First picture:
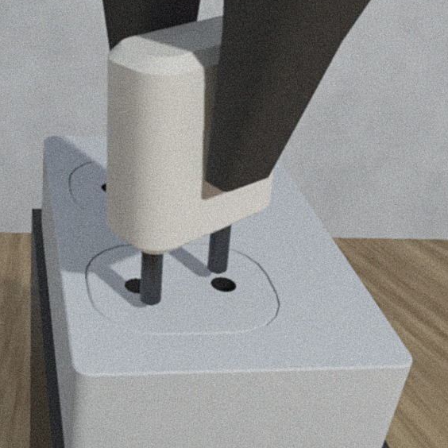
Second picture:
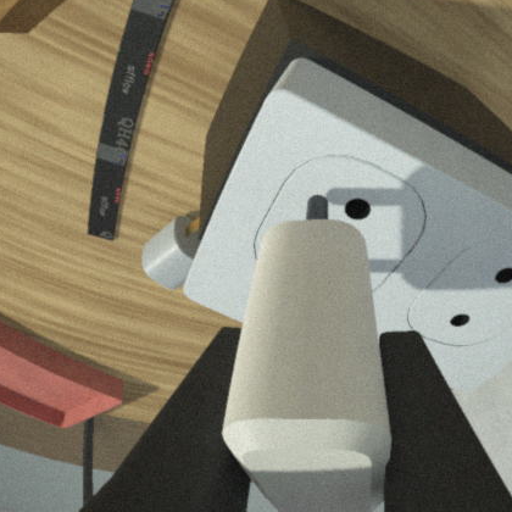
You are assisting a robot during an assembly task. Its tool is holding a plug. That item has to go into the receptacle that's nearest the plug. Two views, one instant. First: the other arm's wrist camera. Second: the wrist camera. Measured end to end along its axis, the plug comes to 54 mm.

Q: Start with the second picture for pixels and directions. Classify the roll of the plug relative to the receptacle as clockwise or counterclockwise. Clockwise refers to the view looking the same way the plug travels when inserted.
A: Counterclockwise
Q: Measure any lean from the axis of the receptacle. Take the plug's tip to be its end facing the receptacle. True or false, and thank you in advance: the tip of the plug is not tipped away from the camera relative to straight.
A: False
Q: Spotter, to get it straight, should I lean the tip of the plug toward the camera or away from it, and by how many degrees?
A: Toward the camera, 2°
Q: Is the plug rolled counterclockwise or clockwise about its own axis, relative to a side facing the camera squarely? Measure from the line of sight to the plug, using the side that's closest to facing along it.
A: Counterclockwise
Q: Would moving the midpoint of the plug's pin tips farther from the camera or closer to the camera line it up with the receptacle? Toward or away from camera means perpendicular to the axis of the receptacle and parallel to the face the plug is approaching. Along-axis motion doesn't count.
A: Farther
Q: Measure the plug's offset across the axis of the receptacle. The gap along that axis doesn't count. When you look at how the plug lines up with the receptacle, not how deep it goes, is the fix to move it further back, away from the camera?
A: Yes
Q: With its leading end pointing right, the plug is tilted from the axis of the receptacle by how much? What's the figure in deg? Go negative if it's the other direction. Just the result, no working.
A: -3
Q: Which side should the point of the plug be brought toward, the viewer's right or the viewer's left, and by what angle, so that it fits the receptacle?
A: The viewer's right, 3°
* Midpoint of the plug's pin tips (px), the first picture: (184, 284)
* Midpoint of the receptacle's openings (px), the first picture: (180, 285)
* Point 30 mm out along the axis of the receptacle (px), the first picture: (198, 162)
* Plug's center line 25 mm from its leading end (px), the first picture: (191, 178)
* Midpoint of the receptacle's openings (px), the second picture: (336, 239)
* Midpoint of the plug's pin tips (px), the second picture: (321, 240)
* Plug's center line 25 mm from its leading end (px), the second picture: (318, 328)
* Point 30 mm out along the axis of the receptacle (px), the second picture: (328, 349)
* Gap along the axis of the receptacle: 2.8 mm
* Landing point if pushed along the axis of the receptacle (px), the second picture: (322, 232)
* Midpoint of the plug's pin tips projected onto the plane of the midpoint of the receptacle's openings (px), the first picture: (183, 295)
